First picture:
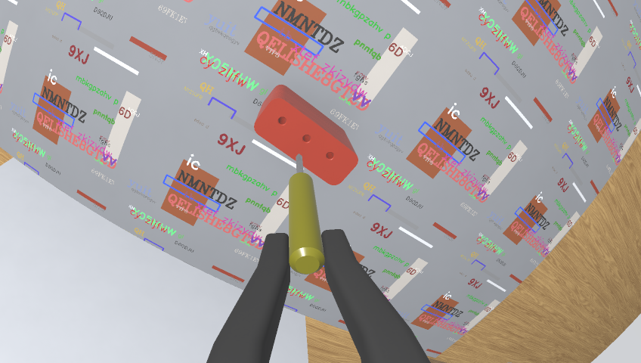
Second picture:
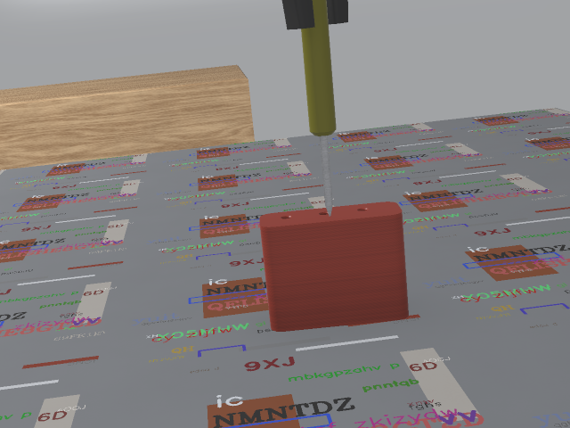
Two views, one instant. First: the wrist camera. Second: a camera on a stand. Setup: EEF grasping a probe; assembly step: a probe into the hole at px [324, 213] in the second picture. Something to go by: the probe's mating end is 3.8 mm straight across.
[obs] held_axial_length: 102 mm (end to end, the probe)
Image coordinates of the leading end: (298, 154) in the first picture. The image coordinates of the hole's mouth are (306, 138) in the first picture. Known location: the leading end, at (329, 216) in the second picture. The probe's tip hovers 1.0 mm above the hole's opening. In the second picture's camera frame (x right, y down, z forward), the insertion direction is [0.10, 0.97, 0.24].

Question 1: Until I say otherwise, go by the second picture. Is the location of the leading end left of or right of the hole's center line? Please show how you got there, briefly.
Leading end at (329, 216), hole at (324, 213)
Gap along the axis ≈ 1.0 mm
Pushed straight in, it lands at (330, 218)
Its miss has a component of 5.3 px right
Scale that way ≈ 2.12 px/mm
Offset = 5.3 / 2.12 = 2.5 mm
Answer: Right
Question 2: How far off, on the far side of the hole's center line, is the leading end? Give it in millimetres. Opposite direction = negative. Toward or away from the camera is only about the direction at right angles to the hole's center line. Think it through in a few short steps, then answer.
The second picture: leading end at (329, 216), hole at (324, 213)
The first picture: leading end at (298, 154), hole at (306, 138)
Let g be the gap along the axis, d the offset away from the second picture's camera, and s the offset to the right in the second picture
s ≈ 2.5 mm
In the second picture it looks -1.5 mm out along the axis: 0.97 g + 0.25 d = -1.5
In the first picture it looks -6.0 mm across the axis (right is positive): 0.75 d + 0.66 s = -6.0
Solving: g = 1.1 mm, d = -10.2 mm
Answer: -10.2
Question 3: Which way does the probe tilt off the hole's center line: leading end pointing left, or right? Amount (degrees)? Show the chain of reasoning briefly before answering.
Leading end at (329, 216)
50 mm back along its center line: (321, 109)
If it were straight, that would be at (320, 109)
The difference has a component of 0.6 px right
At about 2.22 px/mm, that's 0.6 / 2.22 = 0.3 mm
Its tail end leans asin(0.3 / 50) = 0° that way
Answer: 0 degrees
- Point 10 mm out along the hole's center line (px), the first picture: (307, 144)
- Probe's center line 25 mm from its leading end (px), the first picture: (300, 170)
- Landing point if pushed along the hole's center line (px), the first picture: (298, 153)
